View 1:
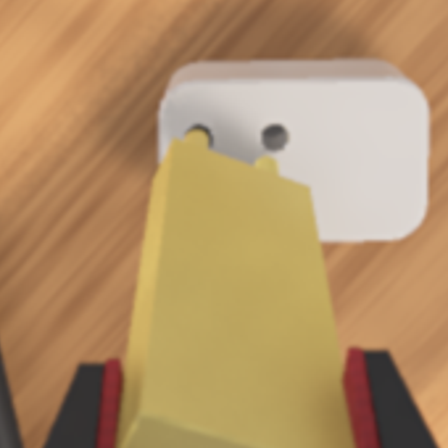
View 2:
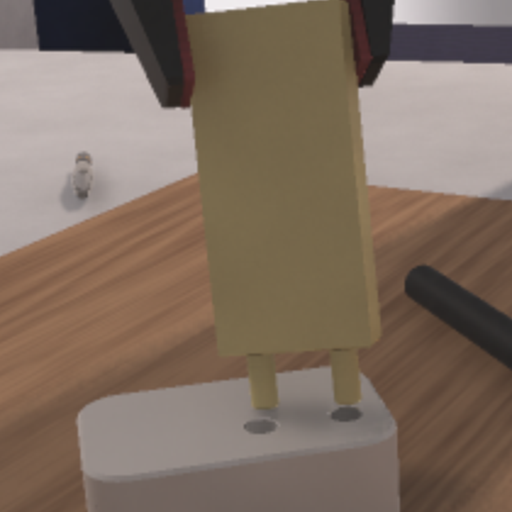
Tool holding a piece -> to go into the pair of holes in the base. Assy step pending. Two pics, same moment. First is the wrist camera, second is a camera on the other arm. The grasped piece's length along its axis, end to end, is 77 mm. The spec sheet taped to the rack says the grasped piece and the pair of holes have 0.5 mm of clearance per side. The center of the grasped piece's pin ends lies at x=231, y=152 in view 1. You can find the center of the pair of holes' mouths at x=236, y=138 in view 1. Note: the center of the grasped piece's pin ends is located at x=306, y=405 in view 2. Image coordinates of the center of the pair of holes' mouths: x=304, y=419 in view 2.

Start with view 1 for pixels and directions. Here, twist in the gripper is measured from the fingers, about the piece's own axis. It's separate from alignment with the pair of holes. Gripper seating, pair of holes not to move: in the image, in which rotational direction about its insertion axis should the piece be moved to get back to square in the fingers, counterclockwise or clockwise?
Counterclockwise
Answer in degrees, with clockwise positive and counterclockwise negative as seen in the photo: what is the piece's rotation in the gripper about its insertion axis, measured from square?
+24°
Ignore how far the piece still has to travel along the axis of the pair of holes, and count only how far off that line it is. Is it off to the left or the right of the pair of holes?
left
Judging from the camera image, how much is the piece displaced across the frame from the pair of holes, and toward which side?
1.3 mm toward the left
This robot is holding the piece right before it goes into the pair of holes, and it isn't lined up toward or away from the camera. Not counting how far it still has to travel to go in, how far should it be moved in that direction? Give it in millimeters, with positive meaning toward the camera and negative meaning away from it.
+2.6 mm
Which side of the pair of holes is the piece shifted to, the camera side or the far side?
The far side, 2.6 mm.
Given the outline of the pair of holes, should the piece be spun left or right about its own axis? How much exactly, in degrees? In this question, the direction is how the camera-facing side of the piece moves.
24° left
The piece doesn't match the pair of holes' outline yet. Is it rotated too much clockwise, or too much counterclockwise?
It's rotated too much clockwise.
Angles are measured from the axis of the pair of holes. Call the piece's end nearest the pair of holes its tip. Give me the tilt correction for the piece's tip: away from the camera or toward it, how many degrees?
Away from the camera, 14°
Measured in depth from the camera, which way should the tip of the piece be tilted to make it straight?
Away from the camera
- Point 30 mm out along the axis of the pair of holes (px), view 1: x=239, y=185
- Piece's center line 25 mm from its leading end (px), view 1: x=232, y=222
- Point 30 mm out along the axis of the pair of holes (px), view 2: x=295, y=275
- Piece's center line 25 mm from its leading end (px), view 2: x=293, y=279
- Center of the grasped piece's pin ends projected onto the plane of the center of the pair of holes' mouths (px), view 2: x=307, y=413
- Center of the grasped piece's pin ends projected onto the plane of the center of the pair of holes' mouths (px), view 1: x=231, y=149
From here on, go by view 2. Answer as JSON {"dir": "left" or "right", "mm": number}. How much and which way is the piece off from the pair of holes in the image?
{"dir": "right", "mm": 0.7}
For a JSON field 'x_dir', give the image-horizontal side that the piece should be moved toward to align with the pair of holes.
left
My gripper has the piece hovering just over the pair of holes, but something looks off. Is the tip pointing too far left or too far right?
Too far right.
